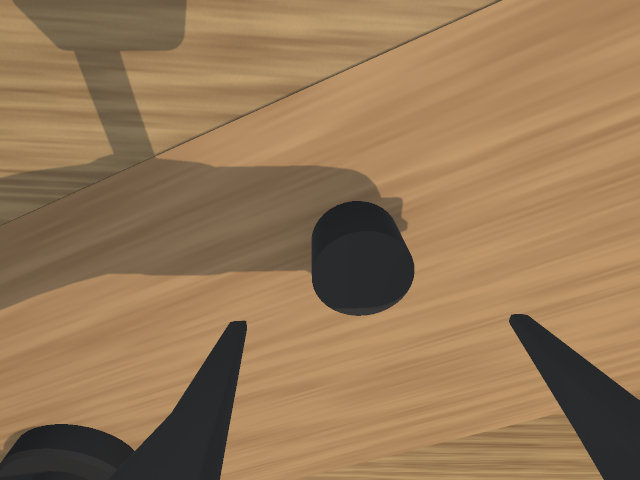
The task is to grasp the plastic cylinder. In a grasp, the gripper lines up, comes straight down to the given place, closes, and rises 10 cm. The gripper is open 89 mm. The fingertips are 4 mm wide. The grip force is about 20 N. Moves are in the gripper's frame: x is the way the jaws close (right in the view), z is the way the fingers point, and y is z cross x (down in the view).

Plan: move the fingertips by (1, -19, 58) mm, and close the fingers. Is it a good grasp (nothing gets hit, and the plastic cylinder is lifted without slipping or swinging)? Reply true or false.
false

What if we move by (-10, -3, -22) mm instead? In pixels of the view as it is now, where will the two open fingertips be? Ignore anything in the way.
(197, 374) and (518, 365)

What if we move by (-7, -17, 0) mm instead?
(217, 283) and (501, 277)

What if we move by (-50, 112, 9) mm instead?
(175, 478) and (348, 472)

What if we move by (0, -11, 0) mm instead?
(242, 298) and (518, 291)
